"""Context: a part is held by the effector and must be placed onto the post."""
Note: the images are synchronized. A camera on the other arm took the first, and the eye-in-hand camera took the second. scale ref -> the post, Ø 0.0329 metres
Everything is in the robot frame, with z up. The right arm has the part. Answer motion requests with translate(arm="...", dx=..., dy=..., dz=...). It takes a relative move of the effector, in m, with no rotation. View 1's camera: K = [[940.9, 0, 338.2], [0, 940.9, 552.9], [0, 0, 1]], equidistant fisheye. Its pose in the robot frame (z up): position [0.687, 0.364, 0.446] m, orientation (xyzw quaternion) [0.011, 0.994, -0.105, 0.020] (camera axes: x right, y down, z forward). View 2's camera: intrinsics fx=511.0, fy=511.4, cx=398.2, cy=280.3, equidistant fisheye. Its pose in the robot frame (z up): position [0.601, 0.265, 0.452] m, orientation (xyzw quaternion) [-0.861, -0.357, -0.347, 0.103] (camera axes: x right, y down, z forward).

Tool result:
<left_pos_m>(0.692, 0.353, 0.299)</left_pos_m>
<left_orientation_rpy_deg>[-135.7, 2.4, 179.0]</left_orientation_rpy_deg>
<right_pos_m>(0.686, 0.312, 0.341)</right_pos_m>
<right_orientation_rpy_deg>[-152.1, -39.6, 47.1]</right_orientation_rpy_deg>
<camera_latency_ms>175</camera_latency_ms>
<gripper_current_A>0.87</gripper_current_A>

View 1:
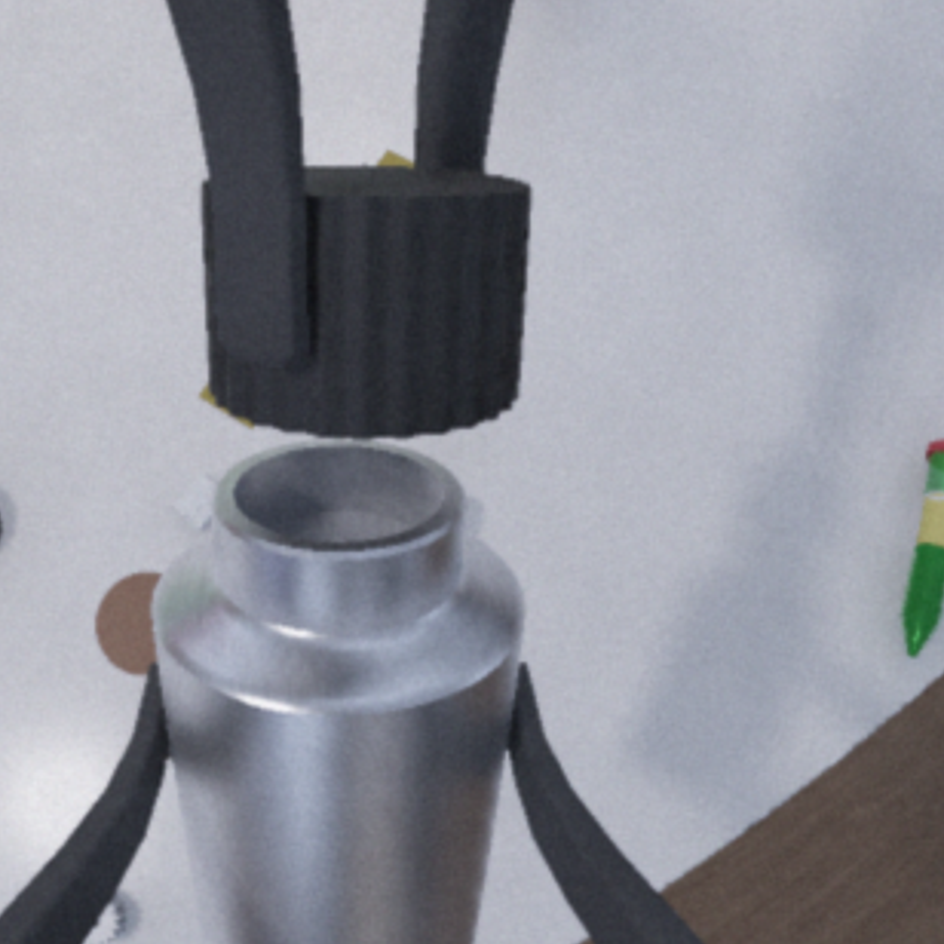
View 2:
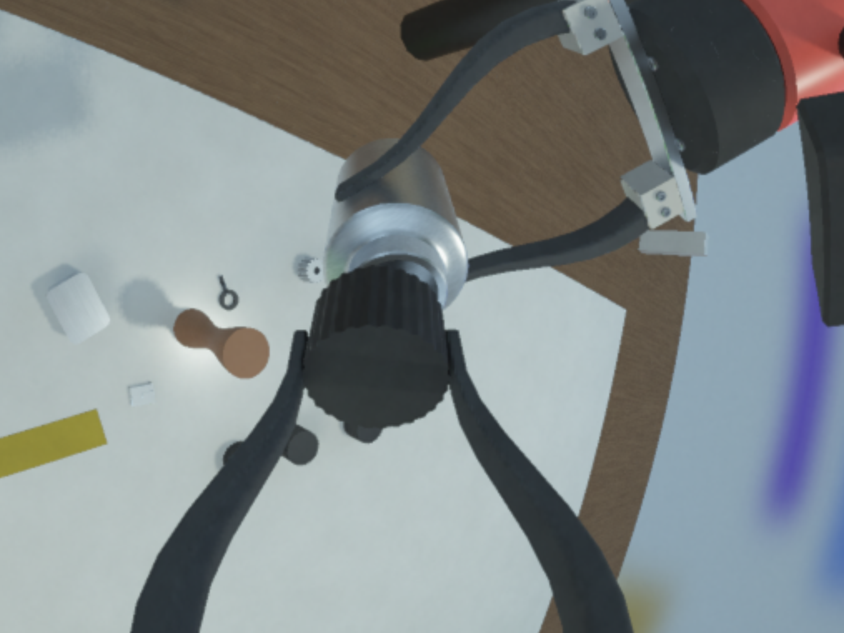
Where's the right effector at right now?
(0.686, 0.312, 0.341)
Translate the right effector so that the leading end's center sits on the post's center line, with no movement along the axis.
translate(arm="right", dx=0.003, dy=0.003, dz=0.004)
